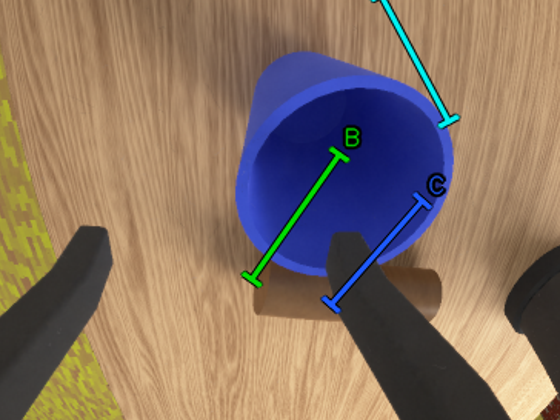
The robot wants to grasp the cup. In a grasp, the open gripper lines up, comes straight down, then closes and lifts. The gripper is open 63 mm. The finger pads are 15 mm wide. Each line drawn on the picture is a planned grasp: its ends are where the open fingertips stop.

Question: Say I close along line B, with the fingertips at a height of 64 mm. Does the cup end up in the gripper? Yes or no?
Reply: Yes
